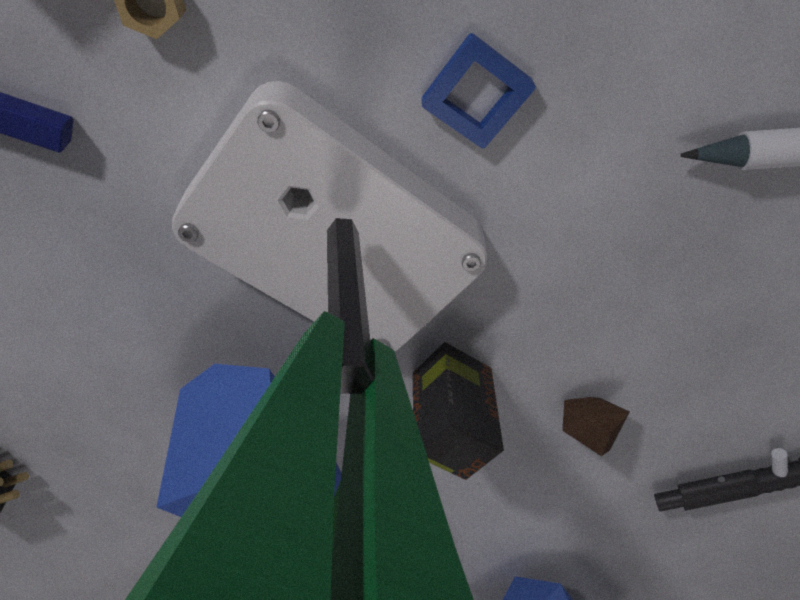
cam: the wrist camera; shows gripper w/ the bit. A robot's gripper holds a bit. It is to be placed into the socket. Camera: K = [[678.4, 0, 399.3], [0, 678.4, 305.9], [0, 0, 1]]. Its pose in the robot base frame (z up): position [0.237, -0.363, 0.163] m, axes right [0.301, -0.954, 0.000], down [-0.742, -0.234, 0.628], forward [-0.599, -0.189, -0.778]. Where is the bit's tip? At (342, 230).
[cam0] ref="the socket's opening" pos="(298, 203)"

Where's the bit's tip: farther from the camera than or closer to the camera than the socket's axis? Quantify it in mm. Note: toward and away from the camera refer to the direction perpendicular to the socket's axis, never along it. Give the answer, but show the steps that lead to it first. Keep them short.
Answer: Tip at (342, 230), socket at (298, 203)
Gap along the axis ≈ 7.7 mm
Pushed straight in, it lands at (344, 214)
Its miss has a component of 2.1 px farther from the camera
Scale that way ≈ 3.39 px/mm
Offset = 2.1 / 3.39 = 0.6 mm
Answer: 0.6 mm farther
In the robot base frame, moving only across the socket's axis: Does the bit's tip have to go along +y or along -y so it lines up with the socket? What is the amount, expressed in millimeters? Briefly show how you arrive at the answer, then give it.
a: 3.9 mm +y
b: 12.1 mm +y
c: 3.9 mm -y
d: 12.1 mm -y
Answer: Move right ≈ -12.0 mm, along [0.09, -1.00, 0.00]
Move farther from the camera ≈ -0.6 mm, along [-1.00, -0.09, 0.00]
y: -12.0 × -1.0 + -0.6 × -0.09 = 12.1 mm
Answer: b
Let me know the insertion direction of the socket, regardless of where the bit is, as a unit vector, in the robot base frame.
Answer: [0.00, 0.00, -1.00]
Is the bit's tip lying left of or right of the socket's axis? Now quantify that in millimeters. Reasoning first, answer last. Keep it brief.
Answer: Tip at (342, 230), socket at (298, 203)
Gap along the axis ≈ 7.7 mm
Pushed straight in, it lands at (344, 214)
Its miss has a component of 47.5 px right
Scale that way ≈ 3.97 px/mm
Offset = 47.5 / 3.97 = 12.0 mm
Answer: 12.0 mm right
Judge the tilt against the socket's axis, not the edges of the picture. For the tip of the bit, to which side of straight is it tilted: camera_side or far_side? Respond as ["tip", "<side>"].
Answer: ["tip", "far_side"]
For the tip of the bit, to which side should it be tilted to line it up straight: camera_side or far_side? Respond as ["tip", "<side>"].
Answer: ["tip", "camera_side"]
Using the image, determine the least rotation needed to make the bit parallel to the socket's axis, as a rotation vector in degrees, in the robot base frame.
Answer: [-3, -8, 0]
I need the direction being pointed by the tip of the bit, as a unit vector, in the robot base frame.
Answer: [-0.15, 0.06, -0.99]
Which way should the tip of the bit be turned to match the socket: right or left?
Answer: Right
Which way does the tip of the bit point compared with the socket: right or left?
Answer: Left
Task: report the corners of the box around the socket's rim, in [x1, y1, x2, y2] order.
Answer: [282, 189, 314, 216]
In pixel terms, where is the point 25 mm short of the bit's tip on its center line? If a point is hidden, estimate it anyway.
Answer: (345, 280)
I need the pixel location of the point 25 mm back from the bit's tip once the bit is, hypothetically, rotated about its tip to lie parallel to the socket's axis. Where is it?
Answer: (335, 292)
